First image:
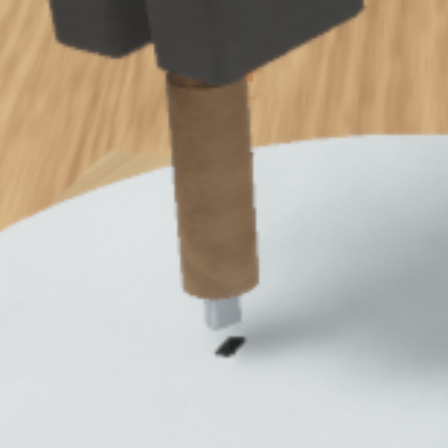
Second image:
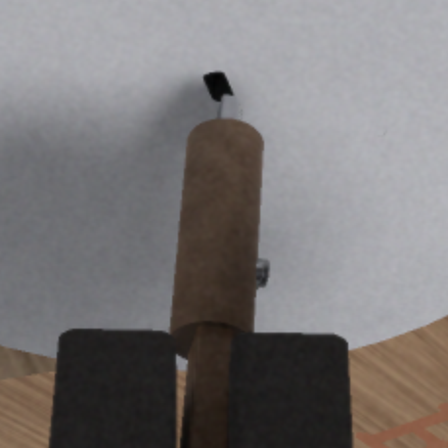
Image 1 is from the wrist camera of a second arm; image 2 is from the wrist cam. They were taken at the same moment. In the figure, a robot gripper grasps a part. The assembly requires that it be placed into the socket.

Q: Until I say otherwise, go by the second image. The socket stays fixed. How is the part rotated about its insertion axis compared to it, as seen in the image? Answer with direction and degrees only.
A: clockwise 28 degrees

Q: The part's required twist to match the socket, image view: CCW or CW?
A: CCW

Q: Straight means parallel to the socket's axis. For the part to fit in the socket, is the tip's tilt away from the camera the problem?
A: No

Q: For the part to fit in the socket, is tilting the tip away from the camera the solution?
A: Yes

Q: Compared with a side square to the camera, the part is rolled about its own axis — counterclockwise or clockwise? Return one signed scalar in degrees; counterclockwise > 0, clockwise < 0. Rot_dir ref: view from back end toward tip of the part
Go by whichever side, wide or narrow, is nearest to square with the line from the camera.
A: -8

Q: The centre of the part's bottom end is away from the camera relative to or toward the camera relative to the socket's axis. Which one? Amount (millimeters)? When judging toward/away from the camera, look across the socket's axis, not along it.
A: Away, 1 mm

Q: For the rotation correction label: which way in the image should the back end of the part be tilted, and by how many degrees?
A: Right, 3°

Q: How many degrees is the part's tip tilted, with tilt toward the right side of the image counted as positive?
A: 3°
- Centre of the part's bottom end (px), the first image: (223, 323)
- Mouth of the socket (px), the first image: (230, 346)
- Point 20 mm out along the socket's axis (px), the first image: (200, 170)
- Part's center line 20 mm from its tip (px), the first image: (211, 143)
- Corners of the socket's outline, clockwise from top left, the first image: (229, 335), (248, 337), (231, 357), (211, 355)
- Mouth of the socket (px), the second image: (218, 86)
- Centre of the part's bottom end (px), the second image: (228, 106)
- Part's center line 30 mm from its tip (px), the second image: (208, 371)
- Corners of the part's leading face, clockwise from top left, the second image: (222, 93), (240, 96), (233, 119), (215, 116)
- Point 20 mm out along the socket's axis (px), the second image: (216, 244)
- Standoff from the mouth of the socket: 2 mm
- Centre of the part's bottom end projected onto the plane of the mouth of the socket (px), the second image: (228, 90)
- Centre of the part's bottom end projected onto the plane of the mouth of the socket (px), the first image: (227, 342)
